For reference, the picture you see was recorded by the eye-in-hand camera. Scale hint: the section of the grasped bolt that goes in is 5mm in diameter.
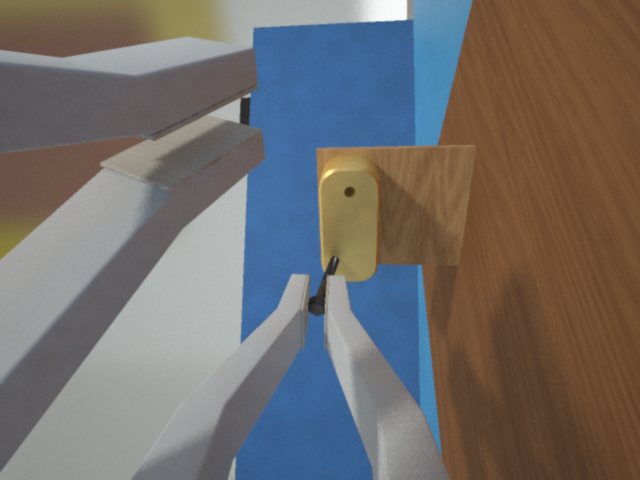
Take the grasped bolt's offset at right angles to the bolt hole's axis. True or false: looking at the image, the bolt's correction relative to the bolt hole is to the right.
True
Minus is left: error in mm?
-4.5 mm
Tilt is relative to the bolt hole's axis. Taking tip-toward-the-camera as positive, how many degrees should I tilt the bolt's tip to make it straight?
-6 degrees
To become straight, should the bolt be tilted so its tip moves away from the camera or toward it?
It should be tilted so its tip moves away from the camera.
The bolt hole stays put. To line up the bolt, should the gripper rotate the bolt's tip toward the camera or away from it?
Rotate the tip 6° away from the camera.
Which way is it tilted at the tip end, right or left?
right
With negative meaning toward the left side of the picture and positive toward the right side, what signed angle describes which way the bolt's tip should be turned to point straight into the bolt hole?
-9°
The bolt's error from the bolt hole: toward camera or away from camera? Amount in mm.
Away from camera, 36.8 mm.
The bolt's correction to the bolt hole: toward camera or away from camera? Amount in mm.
Toward camera, 36.8 mm.
